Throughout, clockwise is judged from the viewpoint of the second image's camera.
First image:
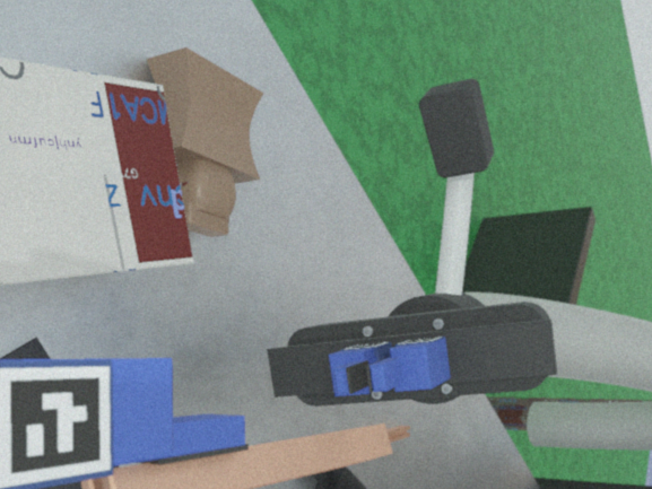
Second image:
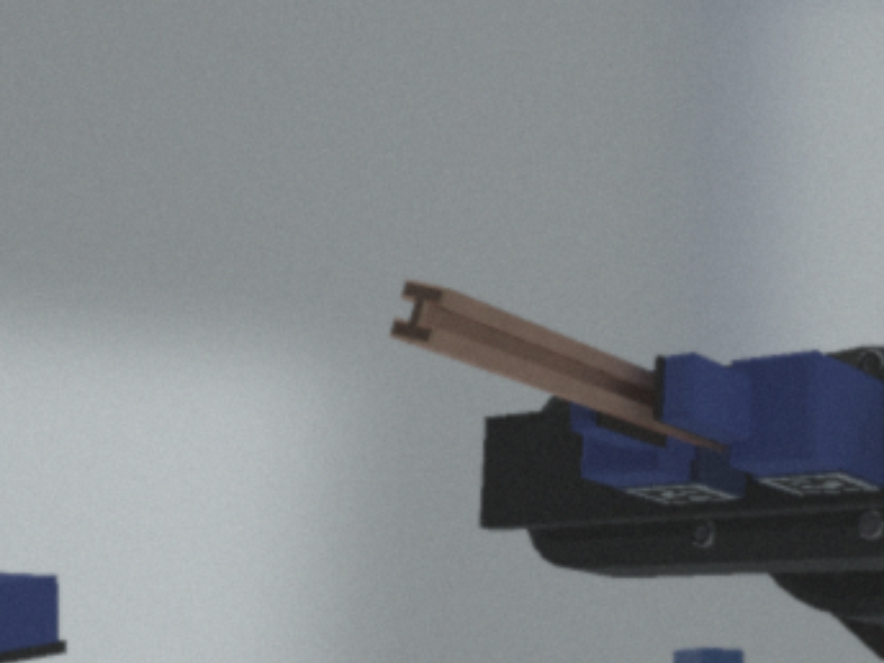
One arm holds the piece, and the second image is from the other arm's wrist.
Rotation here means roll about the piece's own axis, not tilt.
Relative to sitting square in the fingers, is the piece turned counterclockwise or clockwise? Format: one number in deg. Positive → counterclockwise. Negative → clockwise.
-17
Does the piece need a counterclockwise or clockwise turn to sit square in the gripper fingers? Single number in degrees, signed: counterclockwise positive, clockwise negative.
17
